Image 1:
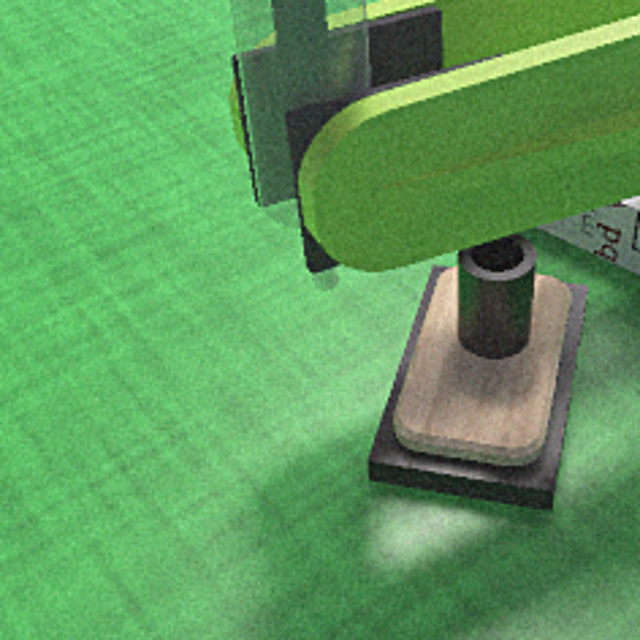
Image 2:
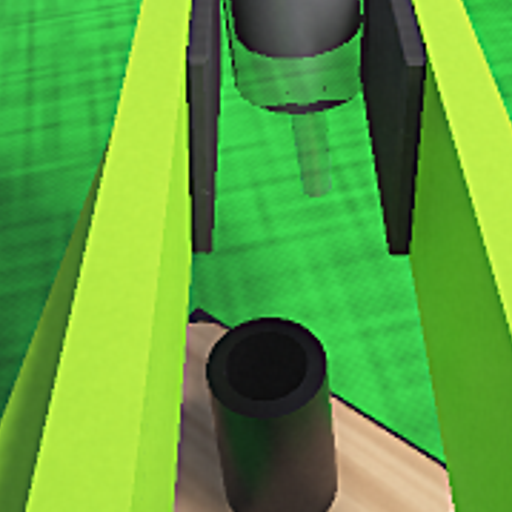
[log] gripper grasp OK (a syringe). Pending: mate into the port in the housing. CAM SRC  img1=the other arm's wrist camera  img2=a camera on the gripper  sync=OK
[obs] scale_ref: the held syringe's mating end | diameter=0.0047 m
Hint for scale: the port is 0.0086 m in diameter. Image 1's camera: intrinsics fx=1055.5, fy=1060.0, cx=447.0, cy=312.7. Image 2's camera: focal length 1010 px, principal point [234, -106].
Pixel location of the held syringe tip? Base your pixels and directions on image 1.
[326, 282]
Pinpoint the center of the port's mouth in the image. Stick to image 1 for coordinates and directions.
[497, 254]
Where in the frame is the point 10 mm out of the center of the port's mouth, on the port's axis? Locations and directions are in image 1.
[499, 203]
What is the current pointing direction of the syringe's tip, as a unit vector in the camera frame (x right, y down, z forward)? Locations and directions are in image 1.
[-0.01, 0.72, 0.70]
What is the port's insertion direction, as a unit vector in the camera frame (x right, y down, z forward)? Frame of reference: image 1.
[0.00, 0.73, 0.69]
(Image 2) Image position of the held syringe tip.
[316, 187]
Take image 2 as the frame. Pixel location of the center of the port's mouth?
[266, 365]
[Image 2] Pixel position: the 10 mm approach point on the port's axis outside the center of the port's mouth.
[256, 292]
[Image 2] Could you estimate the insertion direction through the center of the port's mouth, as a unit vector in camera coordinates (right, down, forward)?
[0.11, 0.91, 0.40]
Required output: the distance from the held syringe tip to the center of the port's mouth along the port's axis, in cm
0.02 cm
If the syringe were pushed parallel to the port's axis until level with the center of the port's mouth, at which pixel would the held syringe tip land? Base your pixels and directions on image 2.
[317, 188]
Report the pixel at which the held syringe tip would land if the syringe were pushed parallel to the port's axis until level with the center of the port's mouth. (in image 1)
[326, 283]
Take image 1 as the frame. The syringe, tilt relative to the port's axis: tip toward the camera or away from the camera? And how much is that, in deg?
away, 1°
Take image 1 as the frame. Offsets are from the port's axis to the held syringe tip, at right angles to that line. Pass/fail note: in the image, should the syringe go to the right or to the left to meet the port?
To the right
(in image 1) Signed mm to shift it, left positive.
-26.8 mm
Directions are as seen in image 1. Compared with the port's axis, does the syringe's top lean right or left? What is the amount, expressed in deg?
right, 1°
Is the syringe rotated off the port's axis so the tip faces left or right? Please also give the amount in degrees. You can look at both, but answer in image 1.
left, 1°
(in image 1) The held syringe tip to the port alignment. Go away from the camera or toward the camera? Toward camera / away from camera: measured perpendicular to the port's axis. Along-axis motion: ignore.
away
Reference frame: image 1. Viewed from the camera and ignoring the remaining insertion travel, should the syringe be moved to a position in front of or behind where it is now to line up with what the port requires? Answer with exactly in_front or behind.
behind
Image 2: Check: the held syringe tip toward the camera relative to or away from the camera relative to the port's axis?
away
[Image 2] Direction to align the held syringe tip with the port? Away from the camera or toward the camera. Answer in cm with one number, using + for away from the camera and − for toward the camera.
-2.63
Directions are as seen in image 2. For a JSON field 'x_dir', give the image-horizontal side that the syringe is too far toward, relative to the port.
right
